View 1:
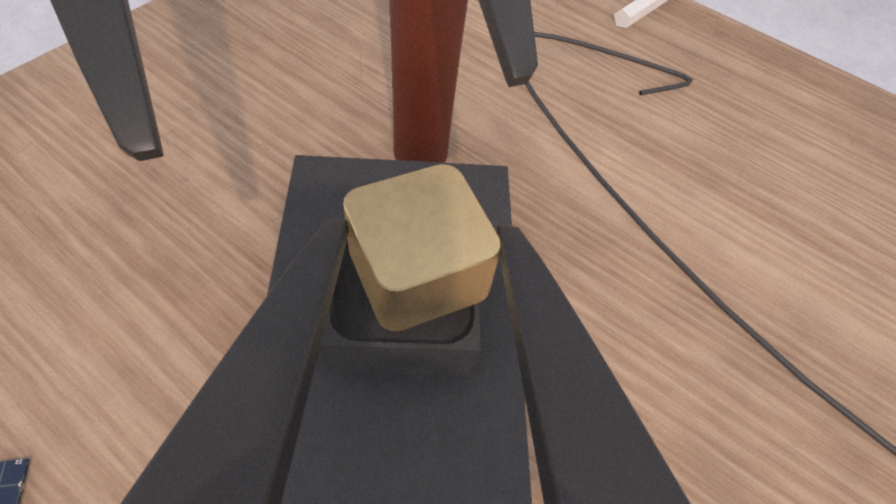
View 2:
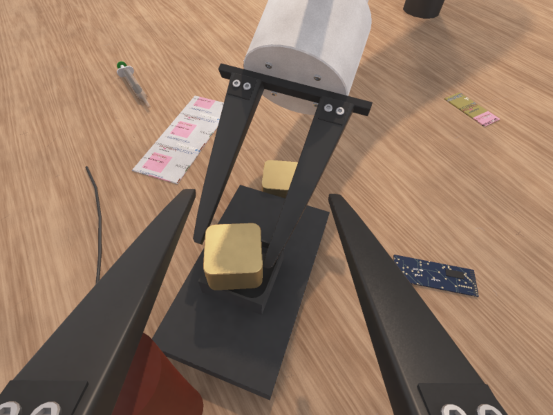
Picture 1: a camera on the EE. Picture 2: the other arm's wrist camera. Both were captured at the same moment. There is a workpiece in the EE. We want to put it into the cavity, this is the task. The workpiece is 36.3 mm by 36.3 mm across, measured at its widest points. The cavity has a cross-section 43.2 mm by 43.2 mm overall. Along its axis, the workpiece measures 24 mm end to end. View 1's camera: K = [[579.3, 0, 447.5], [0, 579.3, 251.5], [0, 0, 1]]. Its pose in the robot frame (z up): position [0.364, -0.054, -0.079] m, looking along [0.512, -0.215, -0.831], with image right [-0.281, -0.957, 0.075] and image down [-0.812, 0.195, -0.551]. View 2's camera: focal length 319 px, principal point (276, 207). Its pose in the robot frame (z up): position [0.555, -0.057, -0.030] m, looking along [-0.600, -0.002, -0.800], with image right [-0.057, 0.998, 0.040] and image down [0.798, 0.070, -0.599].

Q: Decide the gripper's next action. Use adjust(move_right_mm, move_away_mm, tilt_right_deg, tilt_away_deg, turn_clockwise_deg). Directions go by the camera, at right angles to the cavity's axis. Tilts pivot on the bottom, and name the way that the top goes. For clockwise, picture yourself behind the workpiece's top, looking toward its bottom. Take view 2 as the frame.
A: adjust(5.4, 0.8, 0, 0, 24)
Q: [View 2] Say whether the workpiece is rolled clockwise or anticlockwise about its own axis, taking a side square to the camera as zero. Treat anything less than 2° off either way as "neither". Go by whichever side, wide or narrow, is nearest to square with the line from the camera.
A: clockwise
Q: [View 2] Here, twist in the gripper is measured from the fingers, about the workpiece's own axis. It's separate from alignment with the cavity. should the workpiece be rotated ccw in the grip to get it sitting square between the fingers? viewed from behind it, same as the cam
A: no
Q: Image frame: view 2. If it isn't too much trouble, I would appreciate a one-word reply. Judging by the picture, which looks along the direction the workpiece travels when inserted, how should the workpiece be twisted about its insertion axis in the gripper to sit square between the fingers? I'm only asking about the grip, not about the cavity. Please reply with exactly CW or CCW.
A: CW
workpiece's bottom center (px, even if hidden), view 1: (418, 268)
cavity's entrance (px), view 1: (404, 278)
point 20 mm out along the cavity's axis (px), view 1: (405, 242)
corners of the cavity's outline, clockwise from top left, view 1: (341, 219), (472, 225), (475, 345), (325, 340)
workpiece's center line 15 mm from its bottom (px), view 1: (420, 241)
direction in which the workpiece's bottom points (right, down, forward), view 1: [-0.07, 0.55, 0.83]
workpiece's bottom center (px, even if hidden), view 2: (235, 264)
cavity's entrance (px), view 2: (243, 263)
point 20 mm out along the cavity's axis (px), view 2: (241, 249)
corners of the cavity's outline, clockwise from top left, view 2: (228, 229), (282, 247), (260, 302), (201, 280)
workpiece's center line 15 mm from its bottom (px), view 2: (234, 254)
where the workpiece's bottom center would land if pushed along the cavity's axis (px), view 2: (235, 265)
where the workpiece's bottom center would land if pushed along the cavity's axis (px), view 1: (418, 270)
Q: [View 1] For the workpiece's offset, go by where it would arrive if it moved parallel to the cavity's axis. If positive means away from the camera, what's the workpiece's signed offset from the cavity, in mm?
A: +3.3 mm
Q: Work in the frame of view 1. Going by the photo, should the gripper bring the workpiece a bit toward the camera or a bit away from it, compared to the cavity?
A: A bit toward the camera, 3.3 mm.
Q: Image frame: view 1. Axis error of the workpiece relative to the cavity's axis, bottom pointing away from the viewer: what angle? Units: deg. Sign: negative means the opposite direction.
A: 0
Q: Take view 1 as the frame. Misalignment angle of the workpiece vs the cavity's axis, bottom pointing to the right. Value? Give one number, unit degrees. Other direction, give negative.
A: 0
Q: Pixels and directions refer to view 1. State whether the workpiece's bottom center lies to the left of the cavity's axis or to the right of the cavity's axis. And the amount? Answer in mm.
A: 4.3 mm right
